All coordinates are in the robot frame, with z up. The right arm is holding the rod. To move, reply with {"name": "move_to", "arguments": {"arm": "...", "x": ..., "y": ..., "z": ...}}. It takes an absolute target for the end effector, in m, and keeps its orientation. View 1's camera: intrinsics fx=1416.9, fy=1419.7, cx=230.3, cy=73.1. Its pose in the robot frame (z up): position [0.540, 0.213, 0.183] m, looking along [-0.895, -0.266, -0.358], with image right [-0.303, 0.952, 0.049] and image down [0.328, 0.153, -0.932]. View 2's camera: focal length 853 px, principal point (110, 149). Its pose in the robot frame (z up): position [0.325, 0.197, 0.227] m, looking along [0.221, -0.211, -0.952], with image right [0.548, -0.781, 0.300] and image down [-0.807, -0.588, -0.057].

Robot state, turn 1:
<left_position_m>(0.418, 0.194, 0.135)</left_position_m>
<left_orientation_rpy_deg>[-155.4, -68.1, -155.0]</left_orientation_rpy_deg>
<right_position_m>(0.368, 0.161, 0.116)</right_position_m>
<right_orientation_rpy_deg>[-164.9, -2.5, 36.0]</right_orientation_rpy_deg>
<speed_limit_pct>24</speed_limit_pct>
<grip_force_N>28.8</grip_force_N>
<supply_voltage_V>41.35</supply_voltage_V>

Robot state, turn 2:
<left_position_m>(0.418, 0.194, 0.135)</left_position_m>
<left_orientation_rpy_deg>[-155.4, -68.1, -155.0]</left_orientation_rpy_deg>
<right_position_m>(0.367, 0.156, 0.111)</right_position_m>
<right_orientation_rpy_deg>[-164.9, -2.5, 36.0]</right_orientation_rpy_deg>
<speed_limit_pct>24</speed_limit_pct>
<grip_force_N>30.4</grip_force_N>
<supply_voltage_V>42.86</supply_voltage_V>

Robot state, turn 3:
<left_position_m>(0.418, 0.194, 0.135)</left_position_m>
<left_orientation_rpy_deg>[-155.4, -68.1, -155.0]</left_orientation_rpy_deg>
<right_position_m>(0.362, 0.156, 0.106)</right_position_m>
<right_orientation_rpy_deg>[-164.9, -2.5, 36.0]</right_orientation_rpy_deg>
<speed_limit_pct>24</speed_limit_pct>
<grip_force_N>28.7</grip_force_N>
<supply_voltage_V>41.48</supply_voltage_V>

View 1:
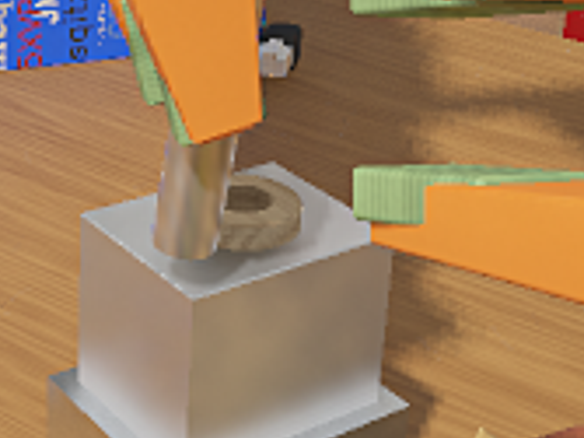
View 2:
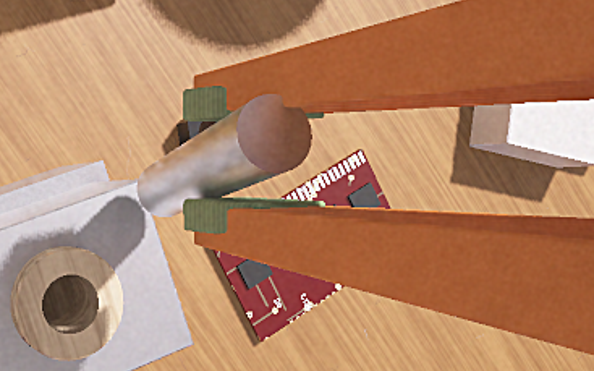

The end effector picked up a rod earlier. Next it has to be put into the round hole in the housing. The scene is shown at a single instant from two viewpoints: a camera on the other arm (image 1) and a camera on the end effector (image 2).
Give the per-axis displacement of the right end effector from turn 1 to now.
(-0.006, -0.005, -0.010)
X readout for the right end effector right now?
0.362
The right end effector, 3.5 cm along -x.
{"name": "move_to", "arguments": {"arm": "right", "x": 0.327, "y": 0.156, "z": 0.106}}
